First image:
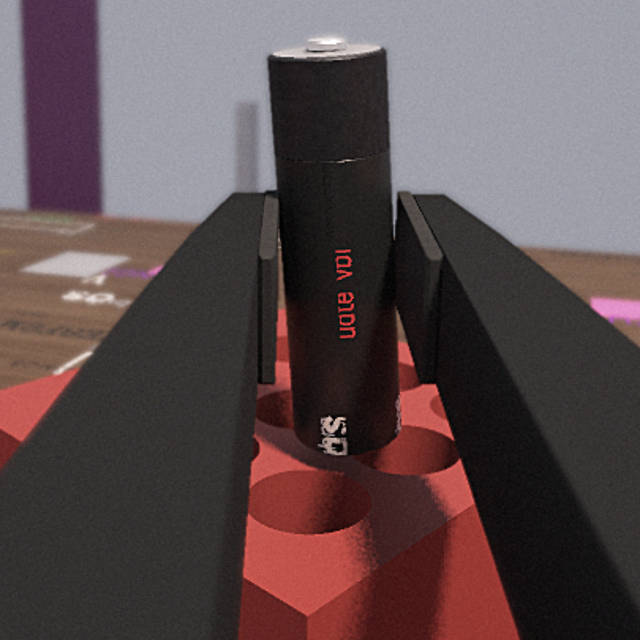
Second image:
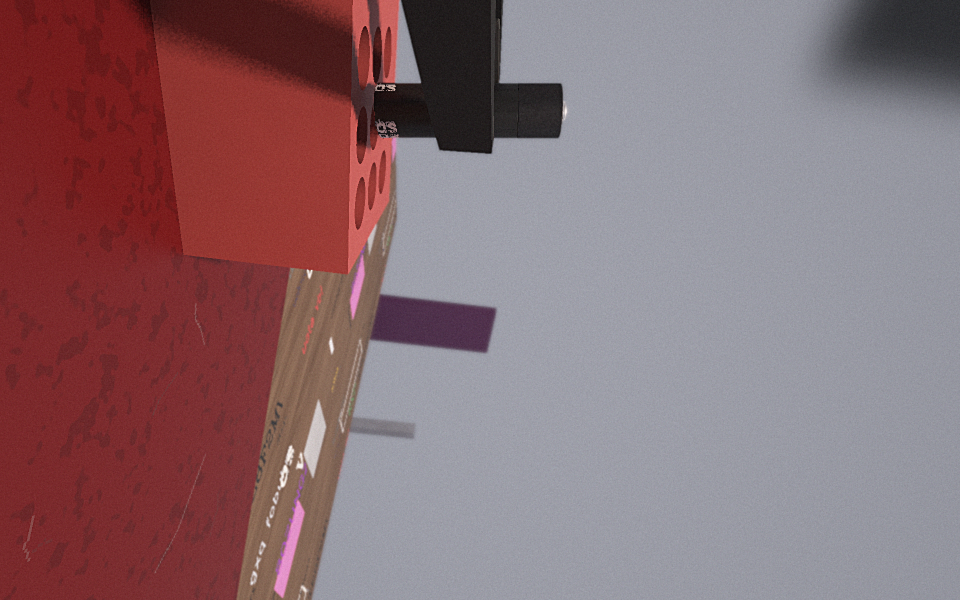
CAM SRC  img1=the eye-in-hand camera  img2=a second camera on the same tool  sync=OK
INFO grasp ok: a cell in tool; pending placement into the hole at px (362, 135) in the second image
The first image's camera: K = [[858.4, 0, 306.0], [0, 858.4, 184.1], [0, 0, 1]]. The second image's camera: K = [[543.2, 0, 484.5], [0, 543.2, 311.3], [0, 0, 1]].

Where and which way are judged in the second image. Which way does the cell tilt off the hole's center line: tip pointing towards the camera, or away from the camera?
away
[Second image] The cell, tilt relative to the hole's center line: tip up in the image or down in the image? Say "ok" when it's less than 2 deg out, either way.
down
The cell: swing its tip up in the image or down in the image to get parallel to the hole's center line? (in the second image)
up
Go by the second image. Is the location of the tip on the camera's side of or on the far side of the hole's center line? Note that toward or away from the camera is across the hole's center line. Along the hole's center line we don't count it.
far side
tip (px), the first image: [347, 427]
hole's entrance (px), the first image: [404, 448]
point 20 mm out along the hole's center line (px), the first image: [408, 305]
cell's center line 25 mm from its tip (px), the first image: [337, 250]
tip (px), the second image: [378, 110]
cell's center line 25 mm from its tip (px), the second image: [469, 111]
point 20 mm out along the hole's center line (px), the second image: [435, 145]
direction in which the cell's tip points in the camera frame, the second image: [-1.00, -0.01, 0.02]
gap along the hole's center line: 3.5 mm
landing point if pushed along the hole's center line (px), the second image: [366, 109]
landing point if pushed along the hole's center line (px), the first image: [347, 452]
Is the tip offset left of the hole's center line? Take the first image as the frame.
yes
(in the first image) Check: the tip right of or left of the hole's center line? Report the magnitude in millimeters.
7.6 mm left
